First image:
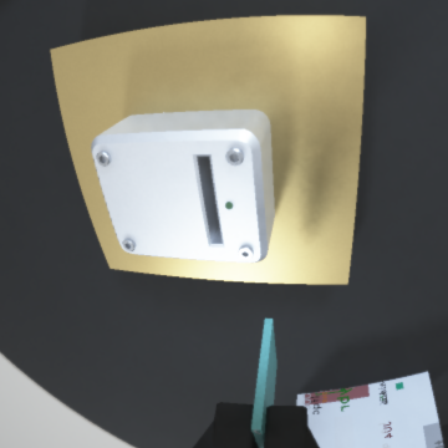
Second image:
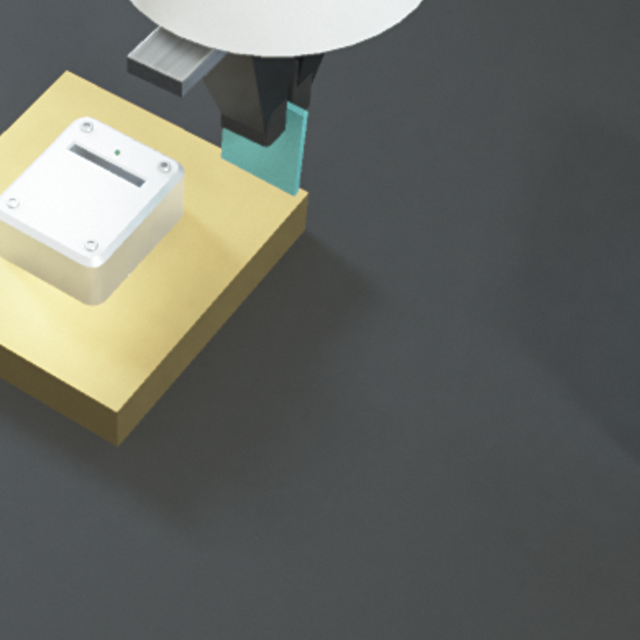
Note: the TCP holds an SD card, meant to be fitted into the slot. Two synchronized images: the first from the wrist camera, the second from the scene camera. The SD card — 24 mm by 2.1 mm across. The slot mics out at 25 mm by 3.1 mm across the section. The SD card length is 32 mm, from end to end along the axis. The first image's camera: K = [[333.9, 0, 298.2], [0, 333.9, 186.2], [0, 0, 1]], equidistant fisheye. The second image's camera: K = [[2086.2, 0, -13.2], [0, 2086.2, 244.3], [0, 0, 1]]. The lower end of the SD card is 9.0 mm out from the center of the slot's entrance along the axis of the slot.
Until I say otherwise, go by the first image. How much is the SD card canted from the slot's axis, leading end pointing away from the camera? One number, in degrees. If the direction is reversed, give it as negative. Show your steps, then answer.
Leading end at [271, 342]
30 mm back along its center line: [261, 437]
If it were straight, that would be at [259, 437]
The difference has a component of 0.3 px away from the camera
At about 1.35 px/mm, that's 0.3 / 1.35 = 0.2 mm
Its rear end leans asin(0.2 / 30) = 0° that way
Answer: 0

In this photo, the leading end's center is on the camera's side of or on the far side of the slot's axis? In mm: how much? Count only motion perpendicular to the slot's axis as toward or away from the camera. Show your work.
The first image: leading end at [271, 342], slot at [209, 204]
The second image: leading end at [259, 175], slot at [107, 163]
Let g be the gap along the axis, d the offset away from the first image's camera, and s the offset to the right in the first image
s ≈ 25.2 mm
In the first image it looks 27.9 mm out along the axis: 0.58 g + 0.78 d - 0.21 s = 27.9
In the second image it looks -4.2 mm out along the axis: 0.67 g - 0.6 d + 0.44 s = -4.2
Solving: g = 9.2 mm, d = 35.7 mm
Answer: Far side, 35.7 mm

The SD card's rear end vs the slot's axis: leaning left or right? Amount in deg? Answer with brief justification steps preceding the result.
Leading end at [271, 342]
30 mm back along its center line: [261, 437]
If it were straight, that would be at [259, 437]
The difference has a component of 3.0 px right
At about 4.15 px/mm, that's 3.0 / 4.15 = 0.7 mm
Its rear end leans asin(0.7 / 30) = 1° that way, so its leading end points left
Answer: Right, 1 degree

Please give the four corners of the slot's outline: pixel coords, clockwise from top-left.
[195, 157], [208, 157], [222, 245], [210, 245]

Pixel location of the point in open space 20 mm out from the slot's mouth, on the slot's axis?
[182, 257]

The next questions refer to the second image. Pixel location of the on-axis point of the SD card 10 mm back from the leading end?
[261, 150]

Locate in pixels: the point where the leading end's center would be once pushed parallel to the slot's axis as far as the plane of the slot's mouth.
[257, 197]

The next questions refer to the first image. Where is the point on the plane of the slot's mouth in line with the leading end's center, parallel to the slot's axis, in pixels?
[274, 319]
